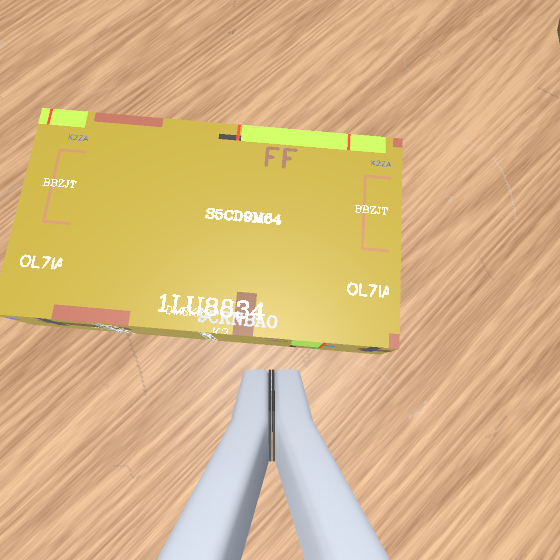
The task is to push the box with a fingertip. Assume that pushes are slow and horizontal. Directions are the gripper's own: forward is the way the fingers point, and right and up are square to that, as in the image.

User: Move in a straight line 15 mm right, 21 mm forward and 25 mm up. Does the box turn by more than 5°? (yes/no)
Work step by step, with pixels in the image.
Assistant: The push goes from (271, 393) to (321, 277).
In the image, it goes mostly up.
The center of mass is at (214, 233). Projected to the push's height, it's at (212, 229).
The push's line passes right of the center of mass.
Pushing up, right of the center of mass, turns it counterclockwise.
Answer: yes
